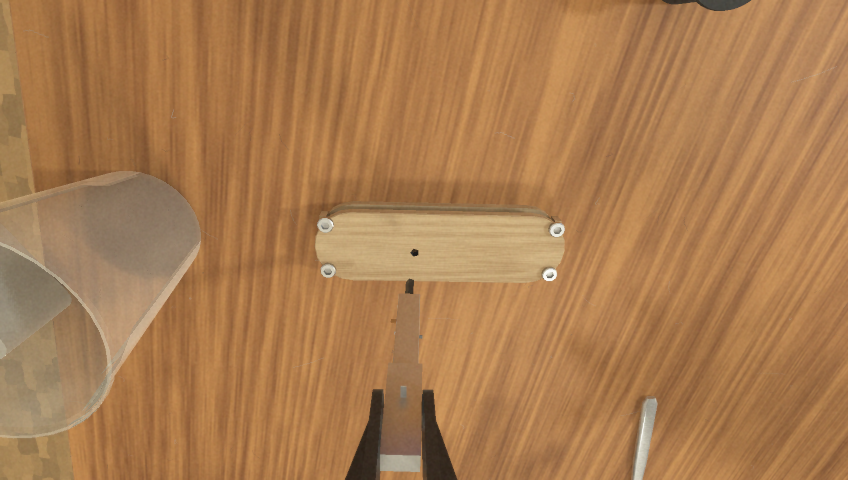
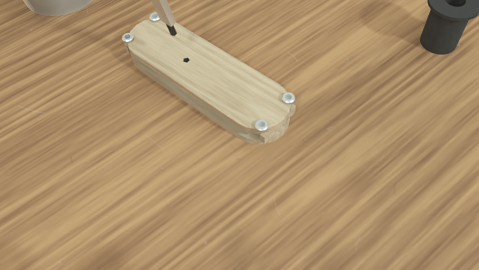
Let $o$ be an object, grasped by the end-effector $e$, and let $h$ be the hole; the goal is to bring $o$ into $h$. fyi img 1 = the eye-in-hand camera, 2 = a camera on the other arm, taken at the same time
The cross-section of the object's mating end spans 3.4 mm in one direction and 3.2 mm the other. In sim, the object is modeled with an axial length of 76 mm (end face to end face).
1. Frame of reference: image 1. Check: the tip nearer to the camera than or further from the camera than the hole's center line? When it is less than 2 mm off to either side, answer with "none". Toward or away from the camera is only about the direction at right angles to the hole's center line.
Further
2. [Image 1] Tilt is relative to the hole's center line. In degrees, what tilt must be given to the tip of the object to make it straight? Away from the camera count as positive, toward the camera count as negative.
+9°
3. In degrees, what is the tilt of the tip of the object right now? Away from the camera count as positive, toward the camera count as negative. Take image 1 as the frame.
-9°
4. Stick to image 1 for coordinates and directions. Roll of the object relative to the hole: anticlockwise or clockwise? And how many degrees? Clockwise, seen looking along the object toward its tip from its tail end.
Can't tell exactly from this view: somewhere between 27° clockwise and 7° anticlockwise. I'd look again from closer, or from another side.
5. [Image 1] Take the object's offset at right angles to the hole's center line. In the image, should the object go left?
No
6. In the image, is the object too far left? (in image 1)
Yes
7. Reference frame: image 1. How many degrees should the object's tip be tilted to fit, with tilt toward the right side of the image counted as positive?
-2°
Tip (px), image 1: (410, 281)
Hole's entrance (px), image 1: (414, 252)
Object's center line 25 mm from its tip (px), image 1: (407, 324)
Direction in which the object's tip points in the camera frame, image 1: [0.01, -0.55, 0.84]
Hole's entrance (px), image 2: (186, 60)
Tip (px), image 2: (174, 34)
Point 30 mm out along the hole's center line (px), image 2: (177, 18)
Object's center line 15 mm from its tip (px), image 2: (165, 14)
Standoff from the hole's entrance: 20.4 mm
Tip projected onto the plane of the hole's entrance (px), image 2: (180, 61)
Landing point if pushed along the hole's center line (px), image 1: (410, 258)
